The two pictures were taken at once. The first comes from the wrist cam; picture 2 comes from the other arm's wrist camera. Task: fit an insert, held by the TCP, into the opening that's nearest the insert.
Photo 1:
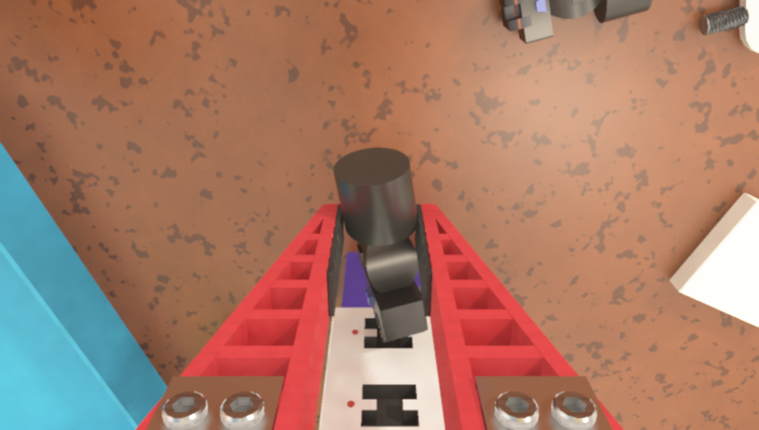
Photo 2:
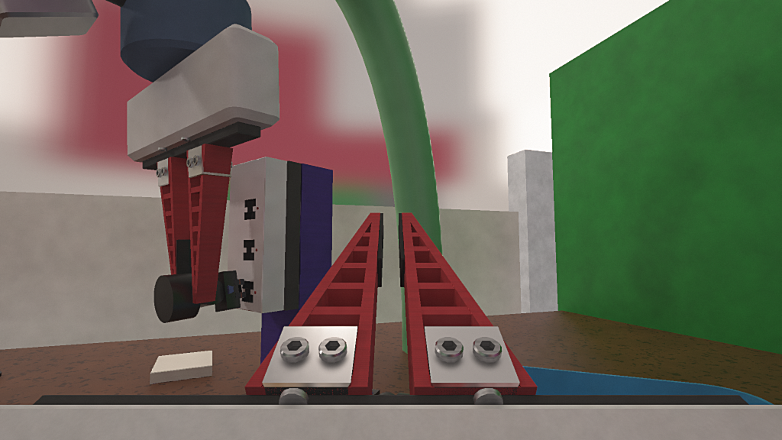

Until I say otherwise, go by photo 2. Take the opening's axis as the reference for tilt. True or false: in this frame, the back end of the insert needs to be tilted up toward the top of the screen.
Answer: True

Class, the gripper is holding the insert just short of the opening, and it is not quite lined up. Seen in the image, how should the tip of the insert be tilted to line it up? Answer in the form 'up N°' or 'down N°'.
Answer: down 2°

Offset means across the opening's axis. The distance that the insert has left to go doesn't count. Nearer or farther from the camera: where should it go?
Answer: nearer

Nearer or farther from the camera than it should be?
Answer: farther

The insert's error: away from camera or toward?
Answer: Away from the camera.

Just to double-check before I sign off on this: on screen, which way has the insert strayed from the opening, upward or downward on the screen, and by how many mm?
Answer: Upward, 2.1 mm

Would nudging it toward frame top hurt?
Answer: Yes

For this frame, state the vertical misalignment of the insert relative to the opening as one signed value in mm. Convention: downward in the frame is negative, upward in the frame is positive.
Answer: +2.1 mm

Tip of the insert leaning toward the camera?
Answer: No

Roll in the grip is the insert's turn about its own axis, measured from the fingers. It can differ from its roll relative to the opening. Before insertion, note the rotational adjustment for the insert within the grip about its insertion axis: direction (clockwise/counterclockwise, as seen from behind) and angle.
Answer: Clockwise, 12°

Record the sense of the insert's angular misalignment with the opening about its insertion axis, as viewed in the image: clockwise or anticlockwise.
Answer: anticlockwise

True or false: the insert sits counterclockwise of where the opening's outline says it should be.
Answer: True.
